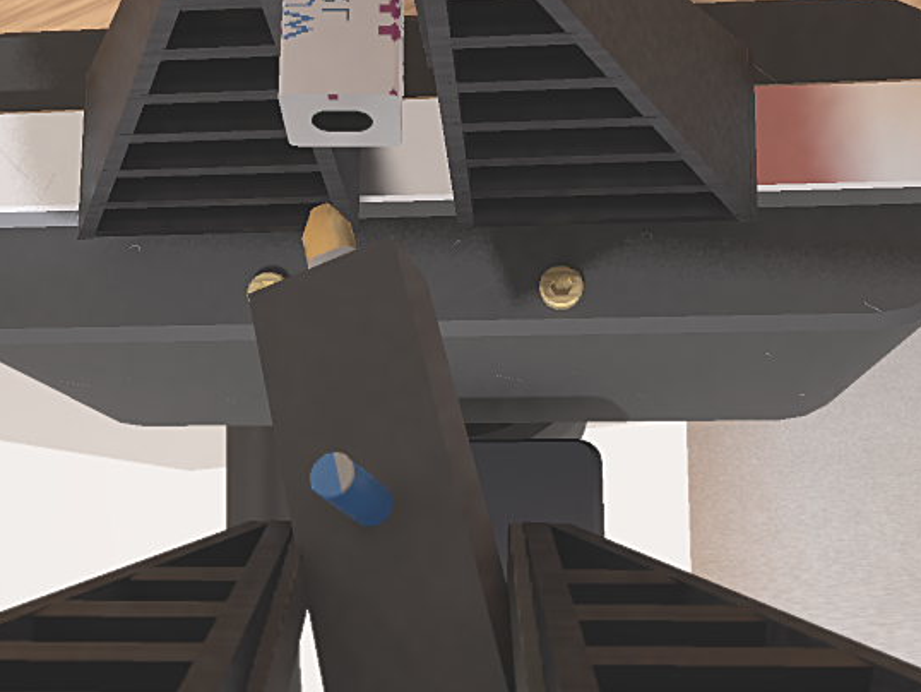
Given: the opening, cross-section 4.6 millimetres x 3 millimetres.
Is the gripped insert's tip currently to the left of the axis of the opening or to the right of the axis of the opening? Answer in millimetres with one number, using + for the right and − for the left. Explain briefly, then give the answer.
Tip at [321, 209], opening at [342, 121]
Gap along the axis ≈ 3.7 mm
Pushed straight in, it lands at [323, 167]
Its miss has a component of 17.6 px to the left
Scale that way ≈ 12.99 px/mm
Offset = 17.6 / 12.99 = 1.4 mm
=> -1.4
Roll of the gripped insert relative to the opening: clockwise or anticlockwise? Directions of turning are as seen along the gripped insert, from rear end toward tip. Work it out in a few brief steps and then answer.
Across its tip, its midline runs from [311, 213] to [331, 205]
Matched to the opening, that would run from [310, 211] to [332, 207]
So it's rolled about 19° anticlockwise
=> anticlockwise
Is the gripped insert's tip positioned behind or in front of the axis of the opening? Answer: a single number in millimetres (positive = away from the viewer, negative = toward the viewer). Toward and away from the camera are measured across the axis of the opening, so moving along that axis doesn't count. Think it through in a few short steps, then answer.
Tip at [321, 209], opening at [342, 121]
Gap along the axis ≈ 3.7 mm
Pushed straight in, it lands at [323, 167]
Its miss has a component of 47.0 px away from the viewer
Scale that way ≈ 6.73 px/mm
Offset = 47.0 / 6.73 = 7.0 mm
=> 7.0
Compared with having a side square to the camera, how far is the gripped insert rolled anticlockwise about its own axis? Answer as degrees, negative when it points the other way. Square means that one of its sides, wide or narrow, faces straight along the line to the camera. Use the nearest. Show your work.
Across its tip, its midline runs from [311, 213] to [331, 205]
Square to the camera, that would run from [310, 211] to [332, 207]
So it's rolled about 17° anticlockwise
=> 17
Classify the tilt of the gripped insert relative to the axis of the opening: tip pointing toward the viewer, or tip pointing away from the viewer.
away
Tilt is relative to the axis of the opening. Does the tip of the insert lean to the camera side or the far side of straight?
It leans to the far side, by 10°.
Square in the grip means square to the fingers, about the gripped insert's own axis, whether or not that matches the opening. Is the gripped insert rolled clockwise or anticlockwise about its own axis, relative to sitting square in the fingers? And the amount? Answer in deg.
anticlockwise, 20°
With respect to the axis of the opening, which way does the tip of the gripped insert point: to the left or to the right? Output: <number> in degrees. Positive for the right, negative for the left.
-12
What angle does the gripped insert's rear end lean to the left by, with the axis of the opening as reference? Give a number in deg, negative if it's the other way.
-12
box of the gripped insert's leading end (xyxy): [310, 203, 332, 215]
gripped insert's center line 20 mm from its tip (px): [371, 431]
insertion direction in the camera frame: [0.01, -0.97, 0.25]
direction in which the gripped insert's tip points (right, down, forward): [-0.22, -0.90, 0.39]
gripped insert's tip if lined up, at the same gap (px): [340, 166]
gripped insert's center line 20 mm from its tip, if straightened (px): [312, 452]
